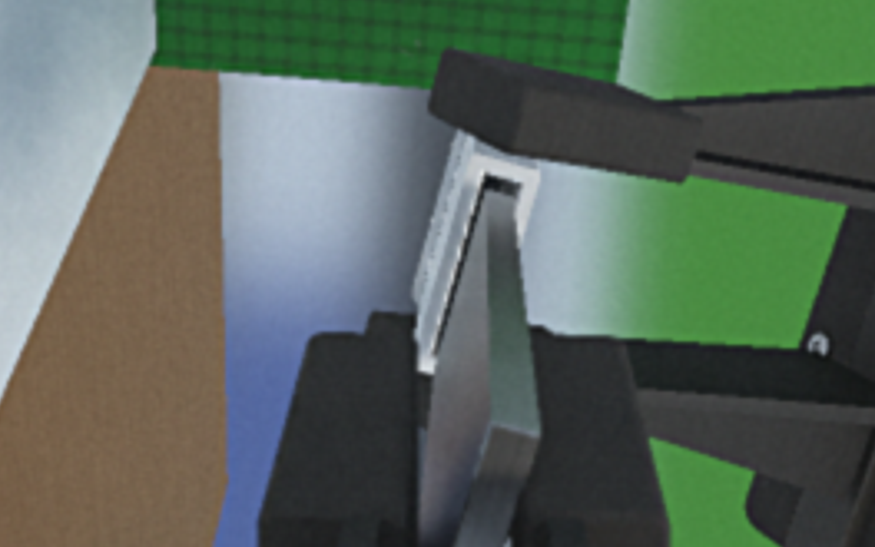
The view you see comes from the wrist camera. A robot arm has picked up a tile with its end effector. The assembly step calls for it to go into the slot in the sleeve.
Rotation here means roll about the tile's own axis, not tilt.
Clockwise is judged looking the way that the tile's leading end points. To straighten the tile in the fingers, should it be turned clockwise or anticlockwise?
anticlockwise
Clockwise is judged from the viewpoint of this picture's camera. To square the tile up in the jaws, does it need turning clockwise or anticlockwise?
anticlockwise
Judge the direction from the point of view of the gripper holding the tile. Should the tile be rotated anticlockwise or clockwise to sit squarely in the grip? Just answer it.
anticlockwise
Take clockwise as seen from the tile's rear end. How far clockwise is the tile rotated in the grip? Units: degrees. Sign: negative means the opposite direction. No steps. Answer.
15
